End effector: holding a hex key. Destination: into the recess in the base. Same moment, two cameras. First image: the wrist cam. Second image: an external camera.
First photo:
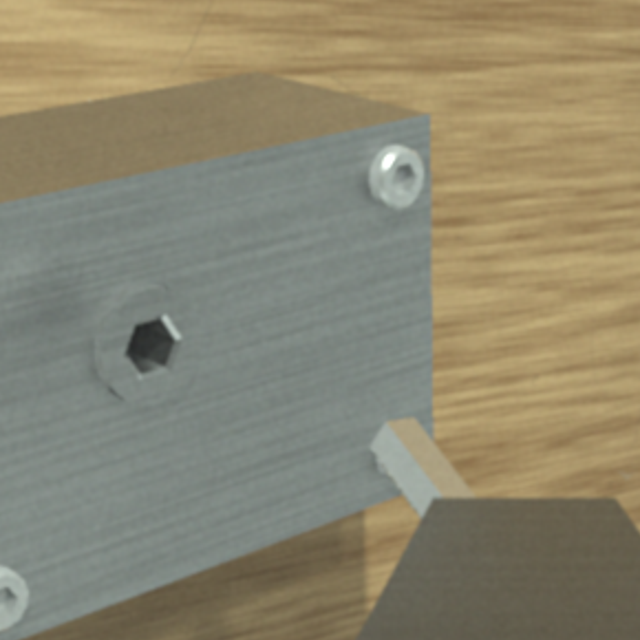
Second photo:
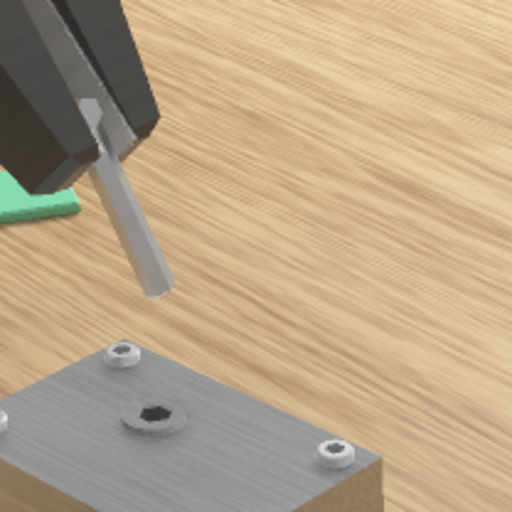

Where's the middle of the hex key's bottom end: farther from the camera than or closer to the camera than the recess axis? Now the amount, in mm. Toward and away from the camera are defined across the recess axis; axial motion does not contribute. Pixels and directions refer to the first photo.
7.9 mm farther
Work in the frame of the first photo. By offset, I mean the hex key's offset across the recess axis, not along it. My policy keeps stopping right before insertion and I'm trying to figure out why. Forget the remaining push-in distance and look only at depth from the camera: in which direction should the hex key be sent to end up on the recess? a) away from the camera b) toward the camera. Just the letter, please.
b
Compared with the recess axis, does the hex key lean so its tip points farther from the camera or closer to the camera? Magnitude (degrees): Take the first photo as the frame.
10° farther
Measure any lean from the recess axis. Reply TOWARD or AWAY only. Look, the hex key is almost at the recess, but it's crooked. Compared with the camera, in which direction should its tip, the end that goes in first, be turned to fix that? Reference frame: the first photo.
TOWARD
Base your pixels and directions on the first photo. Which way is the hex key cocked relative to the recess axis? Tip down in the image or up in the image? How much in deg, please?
19° up
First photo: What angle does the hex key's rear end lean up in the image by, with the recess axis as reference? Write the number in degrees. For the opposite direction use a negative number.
-19
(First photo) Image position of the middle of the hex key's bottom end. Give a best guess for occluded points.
(396, 439)
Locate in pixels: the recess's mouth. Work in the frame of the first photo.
(153, 347)
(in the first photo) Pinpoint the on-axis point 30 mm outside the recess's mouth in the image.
(358, 434)
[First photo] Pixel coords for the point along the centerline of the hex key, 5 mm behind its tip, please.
(418, 469)
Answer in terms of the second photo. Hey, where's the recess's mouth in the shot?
(154, 412)
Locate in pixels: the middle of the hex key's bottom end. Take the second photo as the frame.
(161, 291)
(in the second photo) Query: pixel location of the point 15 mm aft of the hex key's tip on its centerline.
(124, 211)
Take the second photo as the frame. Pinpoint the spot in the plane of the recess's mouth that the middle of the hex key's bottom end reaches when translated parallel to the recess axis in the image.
(169, 434)
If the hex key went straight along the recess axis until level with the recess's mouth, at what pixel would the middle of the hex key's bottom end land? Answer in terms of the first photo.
(216, 364)
